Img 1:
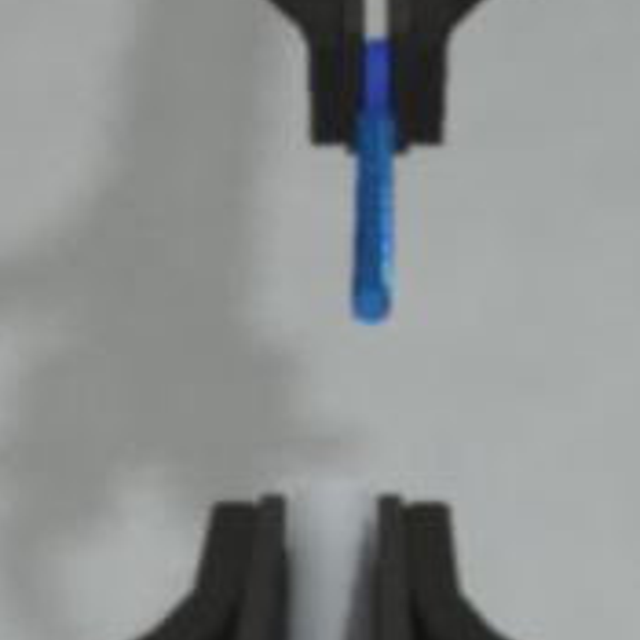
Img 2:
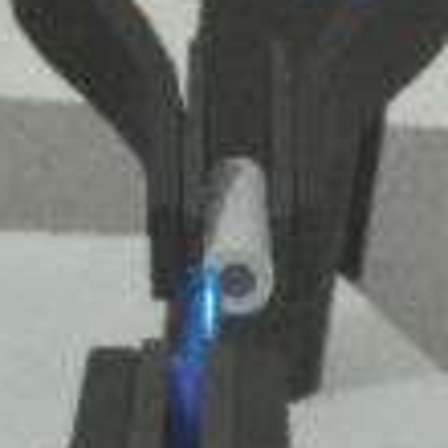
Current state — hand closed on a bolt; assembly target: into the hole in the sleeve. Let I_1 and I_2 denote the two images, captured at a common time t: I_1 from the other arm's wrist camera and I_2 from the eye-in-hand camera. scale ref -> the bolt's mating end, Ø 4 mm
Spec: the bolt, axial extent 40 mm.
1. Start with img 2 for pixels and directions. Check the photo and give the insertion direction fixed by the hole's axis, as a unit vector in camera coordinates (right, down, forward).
[-0.03, -0.41, 0.91]
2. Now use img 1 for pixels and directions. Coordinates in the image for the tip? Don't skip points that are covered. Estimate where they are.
[371, 310]
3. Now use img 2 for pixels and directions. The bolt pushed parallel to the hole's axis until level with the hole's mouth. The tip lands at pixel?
[206, 221]
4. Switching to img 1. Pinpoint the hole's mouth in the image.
[333, 506]
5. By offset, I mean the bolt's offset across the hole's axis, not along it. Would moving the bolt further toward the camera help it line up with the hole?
No
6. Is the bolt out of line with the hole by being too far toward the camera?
Yes
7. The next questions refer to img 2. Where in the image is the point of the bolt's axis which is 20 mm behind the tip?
[195, 366]
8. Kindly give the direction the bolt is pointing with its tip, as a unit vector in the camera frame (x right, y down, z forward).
[-0.01, -0.41, 0.91]
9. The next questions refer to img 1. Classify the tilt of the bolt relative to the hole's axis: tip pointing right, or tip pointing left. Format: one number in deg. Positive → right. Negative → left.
-1
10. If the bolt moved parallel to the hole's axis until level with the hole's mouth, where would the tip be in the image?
[371, 456]
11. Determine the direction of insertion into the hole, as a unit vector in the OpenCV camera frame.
[0.00, 0.80, -0.61]
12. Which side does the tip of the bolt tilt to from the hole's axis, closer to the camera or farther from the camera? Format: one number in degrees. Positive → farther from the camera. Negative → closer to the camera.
0
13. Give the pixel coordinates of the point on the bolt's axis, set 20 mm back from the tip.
[374, 176]
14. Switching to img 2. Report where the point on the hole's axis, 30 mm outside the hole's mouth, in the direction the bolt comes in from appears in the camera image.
[238, 396]
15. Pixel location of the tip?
[203, 283]
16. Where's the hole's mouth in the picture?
[237, 280]
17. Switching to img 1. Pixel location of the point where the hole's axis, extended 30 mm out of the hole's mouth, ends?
[337, 283]
